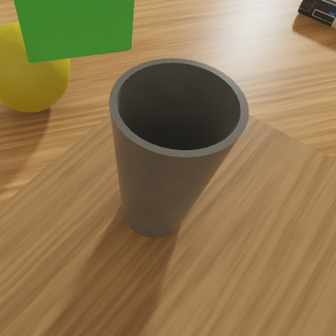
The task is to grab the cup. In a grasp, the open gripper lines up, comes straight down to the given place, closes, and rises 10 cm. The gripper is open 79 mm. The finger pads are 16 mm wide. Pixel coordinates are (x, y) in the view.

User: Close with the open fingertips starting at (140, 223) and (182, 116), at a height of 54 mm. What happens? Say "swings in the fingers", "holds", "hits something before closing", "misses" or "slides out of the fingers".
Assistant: holds
